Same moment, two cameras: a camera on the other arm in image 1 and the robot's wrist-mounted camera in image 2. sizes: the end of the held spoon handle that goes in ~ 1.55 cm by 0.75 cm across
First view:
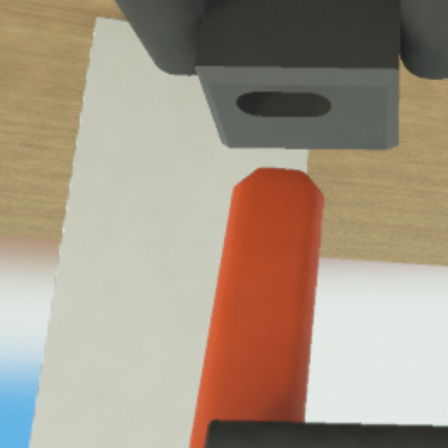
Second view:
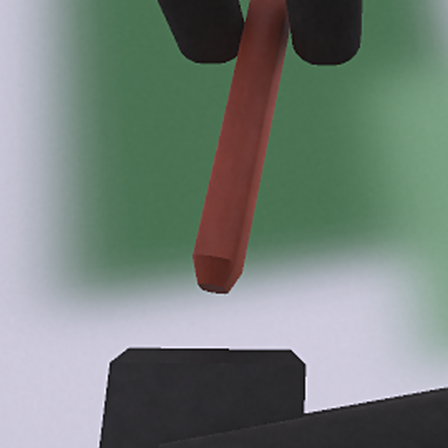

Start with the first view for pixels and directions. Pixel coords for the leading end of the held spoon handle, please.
[281, 175]
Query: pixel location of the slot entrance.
[284, 104]
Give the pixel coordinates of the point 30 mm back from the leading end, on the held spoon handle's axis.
[259, 342]
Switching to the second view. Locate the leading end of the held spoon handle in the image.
[213, 288]
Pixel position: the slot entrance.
[242, 357]
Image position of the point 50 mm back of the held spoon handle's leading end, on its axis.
[267, 29]
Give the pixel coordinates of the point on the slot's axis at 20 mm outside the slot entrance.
[250, 235]
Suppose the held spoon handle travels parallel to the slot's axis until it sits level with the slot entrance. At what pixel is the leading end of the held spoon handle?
[207, 357]
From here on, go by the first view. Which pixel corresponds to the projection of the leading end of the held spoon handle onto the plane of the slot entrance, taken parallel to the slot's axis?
[286, 120]
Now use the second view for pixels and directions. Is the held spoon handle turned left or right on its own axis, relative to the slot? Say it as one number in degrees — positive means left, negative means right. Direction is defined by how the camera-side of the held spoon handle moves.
8
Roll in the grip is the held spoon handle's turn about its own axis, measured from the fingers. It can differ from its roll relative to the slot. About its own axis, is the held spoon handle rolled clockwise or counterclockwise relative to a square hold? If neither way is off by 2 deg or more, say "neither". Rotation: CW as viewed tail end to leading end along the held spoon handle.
neither
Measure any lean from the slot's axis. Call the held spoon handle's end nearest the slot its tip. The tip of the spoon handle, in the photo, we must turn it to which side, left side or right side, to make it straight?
right
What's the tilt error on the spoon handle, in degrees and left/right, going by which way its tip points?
7° left
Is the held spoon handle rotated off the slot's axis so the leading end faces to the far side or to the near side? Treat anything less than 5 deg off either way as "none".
none
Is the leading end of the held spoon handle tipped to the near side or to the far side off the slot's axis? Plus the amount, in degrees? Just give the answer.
Near side, 1 deg
